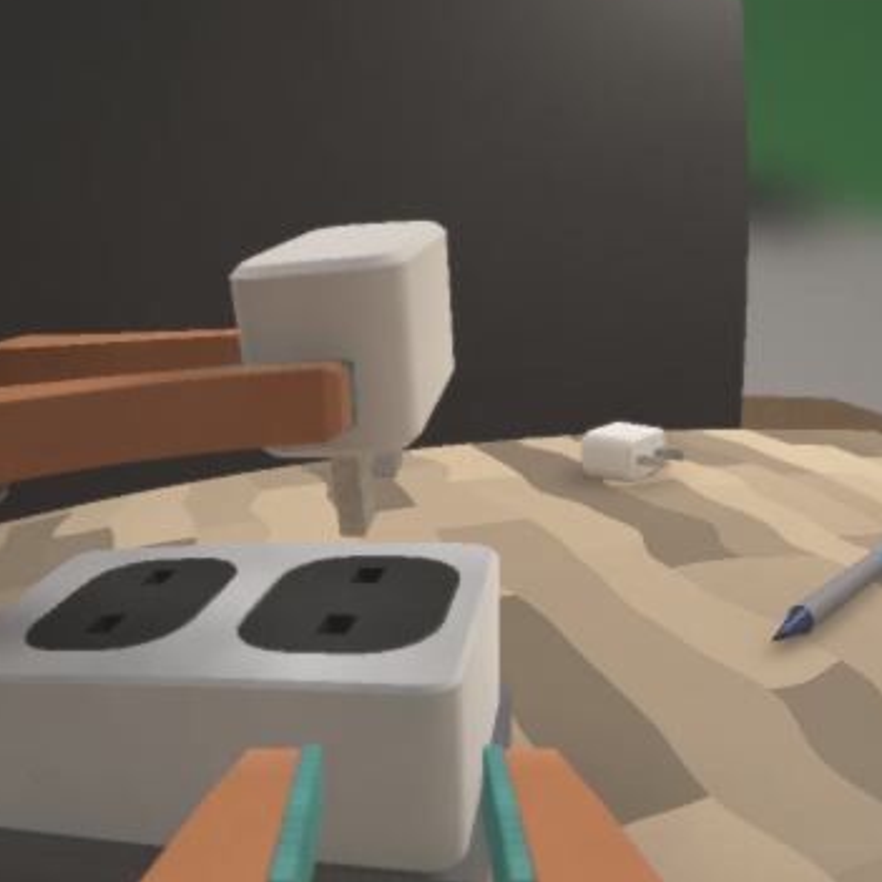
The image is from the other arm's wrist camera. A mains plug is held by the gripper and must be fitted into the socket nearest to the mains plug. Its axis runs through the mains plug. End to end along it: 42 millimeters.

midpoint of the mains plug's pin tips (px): [374, 498]
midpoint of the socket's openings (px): [353, 598]
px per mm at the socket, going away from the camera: 2.2
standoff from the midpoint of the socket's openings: 18.7 mm
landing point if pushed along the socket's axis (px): [382, 603]
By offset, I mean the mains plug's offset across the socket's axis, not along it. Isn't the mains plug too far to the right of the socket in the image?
Yes
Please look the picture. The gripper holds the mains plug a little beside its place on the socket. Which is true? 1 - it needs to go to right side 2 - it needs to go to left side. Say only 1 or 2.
2
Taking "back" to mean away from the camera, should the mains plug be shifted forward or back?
back
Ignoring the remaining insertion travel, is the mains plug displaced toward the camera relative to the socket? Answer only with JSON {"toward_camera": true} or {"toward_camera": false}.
{"toward_camera": true}
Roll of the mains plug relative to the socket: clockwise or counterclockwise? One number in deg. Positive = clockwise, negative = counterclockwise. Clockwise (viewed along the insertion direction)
0
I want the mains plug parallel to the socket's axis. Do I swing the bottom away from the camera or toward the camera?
toward
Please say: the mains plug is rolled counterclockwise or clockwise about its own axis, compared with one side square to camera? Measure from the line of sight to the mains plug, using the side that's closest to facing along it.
clockwise
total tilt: 9 degrees
